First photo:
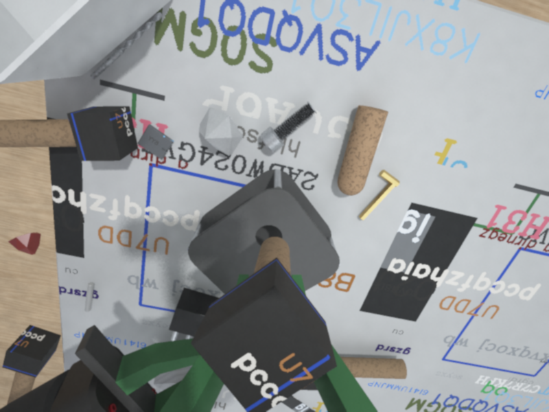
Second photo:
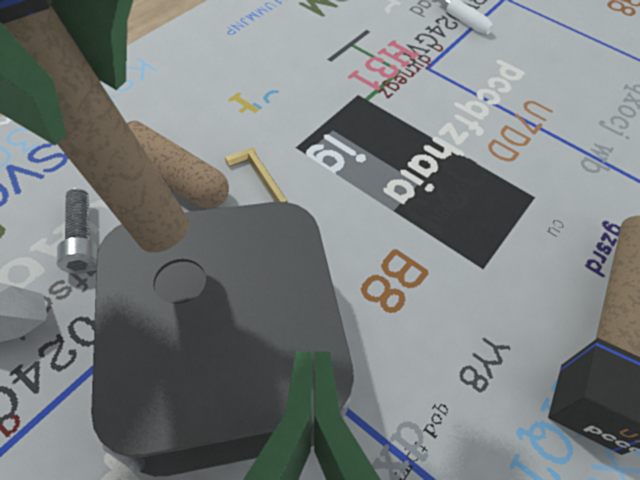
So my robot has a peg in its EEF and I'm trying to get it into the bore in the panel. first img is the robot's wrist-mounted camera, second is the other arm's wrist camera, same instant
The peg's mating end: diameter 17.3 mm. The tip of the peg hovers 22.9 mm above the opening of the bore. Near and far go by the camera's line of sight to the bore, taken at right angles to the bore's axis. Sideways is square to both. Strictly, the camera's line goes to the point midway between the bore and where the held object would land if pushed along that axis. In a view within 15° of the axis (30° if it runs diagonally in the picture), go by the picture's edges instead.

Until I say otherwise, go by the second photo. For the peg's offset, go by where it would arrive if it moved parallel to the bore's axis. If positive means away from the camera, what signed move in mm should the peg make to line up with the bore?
-5.8 mm
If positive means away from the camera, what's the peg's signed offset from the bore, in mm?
+5.8 mm
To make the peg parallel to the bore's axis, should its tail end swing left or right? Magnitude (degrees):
Right, 12.7 degrees
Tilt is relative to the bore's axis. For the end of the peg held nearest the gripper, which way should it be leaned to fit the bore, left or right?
right
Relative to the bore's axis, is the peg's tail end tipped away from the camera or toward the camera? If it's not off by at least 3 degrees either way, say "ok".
Away
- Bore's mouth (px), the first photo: (268, 236)
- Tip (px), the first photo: (274, 250)
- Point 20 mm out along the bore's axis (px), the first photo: (268, 254)
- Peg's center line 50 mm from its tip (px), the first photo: (271, 283)
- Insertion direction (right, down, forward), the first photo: [0.00, -0.43, 0.90]
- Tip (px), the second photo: (163, 230)
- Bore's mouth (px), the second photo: (179, 280)
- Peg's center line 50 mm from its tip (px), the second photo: (70, 101)
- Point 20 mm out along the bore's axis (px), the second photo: (169, 250)
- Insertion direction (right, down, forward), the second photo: [-0.07, 0.55, 0.83]
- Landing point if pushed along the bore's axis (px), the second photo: (175, 267)
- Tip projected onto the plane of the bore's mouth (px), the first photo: (274, 231)
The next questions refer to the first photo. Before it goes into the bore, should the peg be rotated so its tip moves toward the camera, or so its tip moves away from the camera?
It should be rotated so its tip moves toward the camera.
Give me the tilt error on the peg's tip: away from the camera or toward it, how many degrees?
Away from the camera, 17.4°
